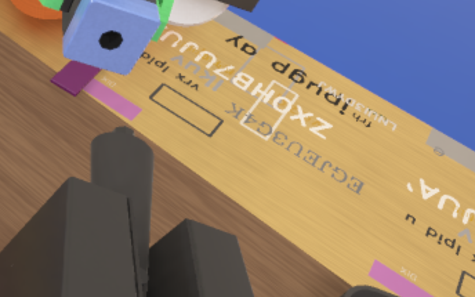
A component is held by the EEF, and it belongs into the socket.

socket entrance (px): (110, 40)
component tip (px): (122, 134)
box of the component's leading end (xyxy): [110, 125, 135, 143]
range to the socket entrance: 14.0 cm
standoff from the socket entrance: 28.7 mm
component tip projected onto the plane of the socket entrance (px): (112, 36)

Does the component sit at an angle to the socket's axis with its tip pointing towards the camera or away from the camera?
away

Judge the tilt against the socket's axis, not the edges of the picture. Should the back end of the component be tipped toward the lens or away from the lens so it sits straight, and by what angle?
Away from the lens, 2.8°

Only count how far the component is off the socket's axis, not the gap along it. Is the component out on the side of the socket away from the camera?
No

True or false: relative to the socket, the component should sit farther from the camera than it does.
True

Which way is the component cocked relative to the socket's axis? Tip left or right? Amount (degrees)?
right, 5.3 degrees
